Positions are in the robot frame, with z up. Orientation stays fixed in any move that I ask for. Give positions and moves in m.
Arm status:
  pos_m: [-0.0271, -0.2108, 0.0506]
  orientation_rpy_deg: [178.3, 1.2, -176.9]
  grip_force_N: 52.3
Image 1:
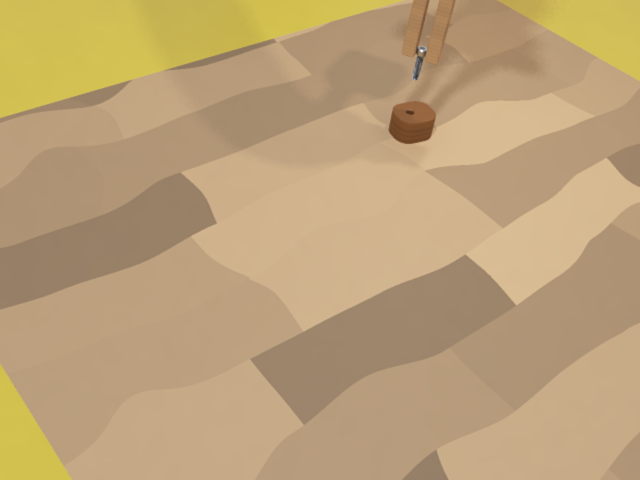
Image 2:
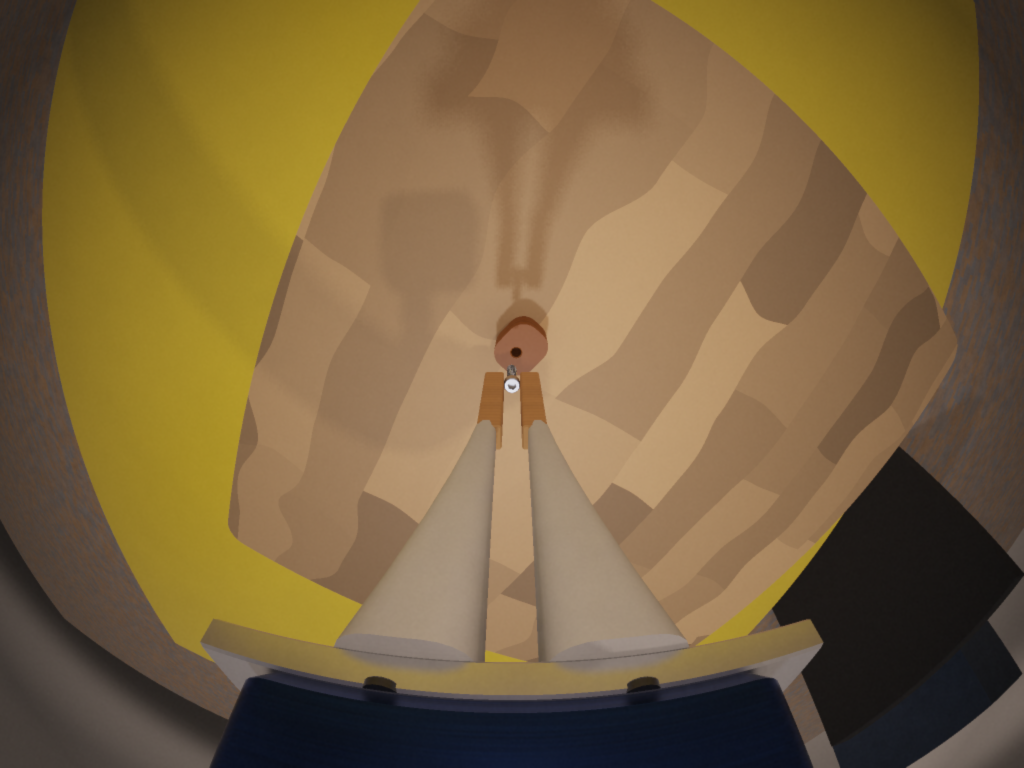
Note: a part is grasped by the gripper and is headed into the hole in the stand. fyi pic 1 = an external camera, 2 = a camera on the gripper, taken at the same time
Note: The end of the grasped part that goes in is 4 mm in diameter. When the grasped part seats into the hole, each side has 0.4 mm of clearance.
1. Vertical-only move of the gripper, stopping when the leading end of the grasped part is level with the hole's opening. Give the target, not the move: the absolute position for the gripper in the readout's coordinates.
[-0.0271, -0.2108, 0.0288]
